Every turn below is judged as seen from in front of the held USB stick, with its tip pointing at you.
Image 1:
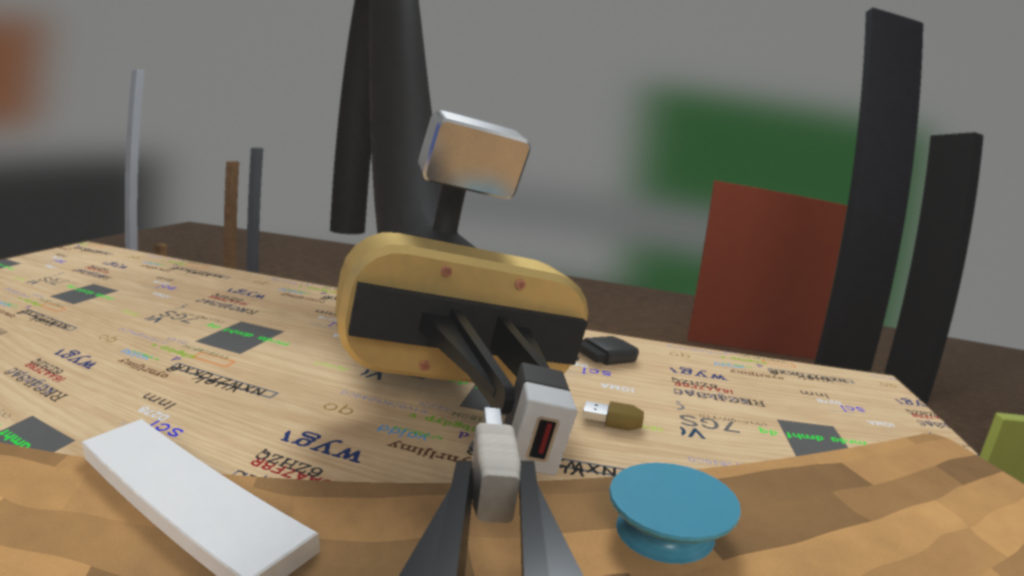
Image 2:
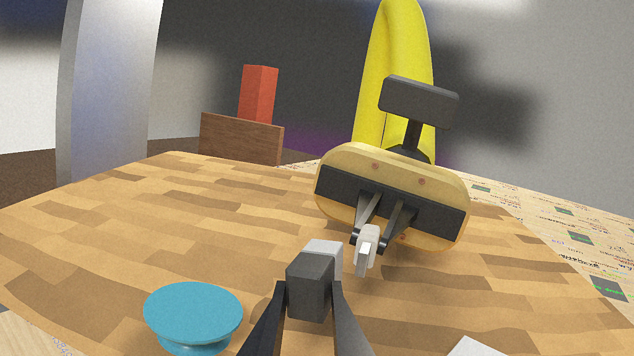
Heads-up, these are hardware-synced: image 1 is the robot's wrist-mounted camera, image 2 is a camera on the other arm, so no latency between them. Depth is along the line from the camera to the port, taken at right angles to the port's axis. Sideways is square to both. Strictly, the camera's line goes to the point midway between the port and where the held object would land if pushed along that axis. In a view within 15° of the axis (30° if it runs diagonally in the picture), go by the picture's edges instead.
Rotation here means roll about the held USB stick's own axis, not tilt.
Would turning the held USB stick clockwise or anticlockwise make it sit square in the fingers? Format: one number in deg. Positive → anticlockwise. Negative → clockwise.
-7.7

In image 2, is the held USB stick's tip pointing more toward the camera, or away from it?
toward
